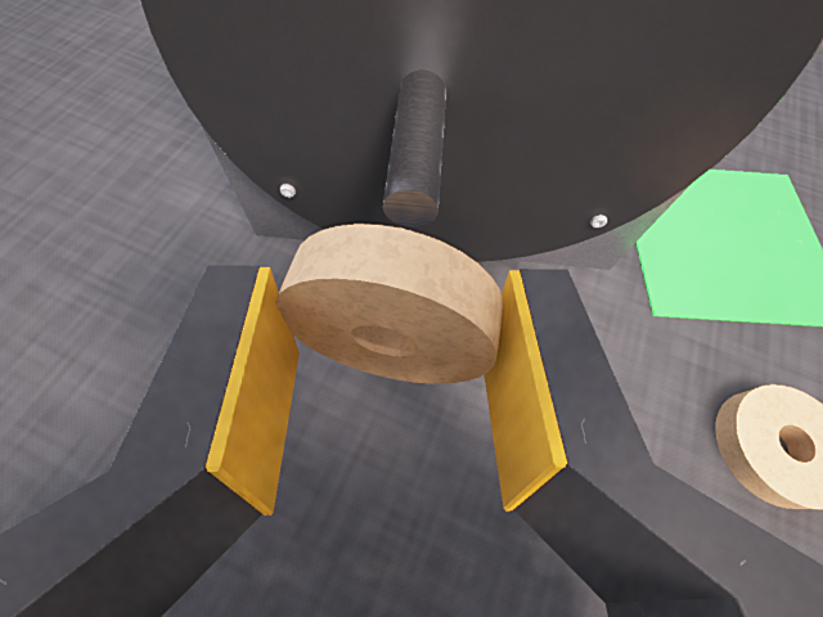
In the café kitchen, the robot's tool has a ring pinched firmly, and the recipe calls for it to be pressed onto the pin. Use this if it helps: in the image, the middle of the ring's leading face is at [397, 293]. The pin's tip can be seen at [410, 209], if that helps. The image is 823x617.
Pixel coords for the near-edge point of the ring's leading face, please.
[404, 227]

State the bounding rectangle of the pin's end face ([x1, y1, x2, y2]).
[382, 190, 438, 226]

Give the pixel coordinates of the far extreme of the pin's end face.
[408, 226]

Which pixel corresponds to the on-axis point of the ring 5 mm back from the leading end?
[389, 321]

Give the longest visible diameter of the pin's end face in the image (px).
56

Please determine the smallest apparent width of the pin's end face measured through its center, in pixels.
36

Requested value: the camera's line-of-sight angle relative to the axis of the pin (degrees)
51

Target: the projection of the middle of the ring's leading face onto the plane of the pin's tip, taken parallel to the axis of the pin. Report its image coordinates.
[406, 213]

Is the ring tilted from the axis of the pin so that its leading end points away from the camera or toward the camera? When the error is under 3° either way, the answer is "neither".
neither

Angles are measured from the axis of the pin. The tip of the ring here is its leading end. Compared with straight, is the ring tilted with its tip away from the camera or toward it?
It's tilted with its tip away from the camera.

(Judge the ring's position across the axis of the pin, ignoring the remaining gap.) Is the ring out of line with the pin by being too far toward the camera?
No

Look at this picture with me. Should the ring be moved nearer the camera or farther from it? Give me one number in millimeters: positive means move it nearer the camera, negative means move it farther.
+1 mm

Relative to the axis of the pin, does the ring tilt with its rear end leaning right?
no

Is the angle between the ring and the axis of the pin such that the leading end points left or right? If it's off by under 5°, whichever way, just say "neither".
right
